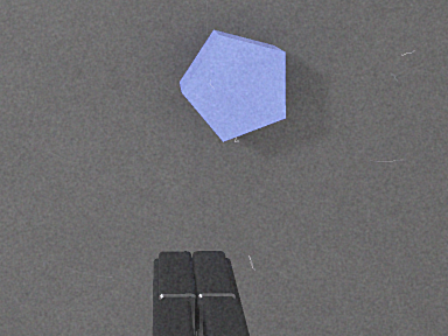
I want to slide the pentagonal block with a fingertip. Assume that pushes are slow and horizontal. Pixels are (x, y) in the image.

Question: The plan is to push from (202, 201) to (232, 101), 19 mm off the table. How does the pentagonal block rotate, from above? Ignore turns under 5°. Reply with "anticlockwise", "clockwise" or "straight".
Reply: straight
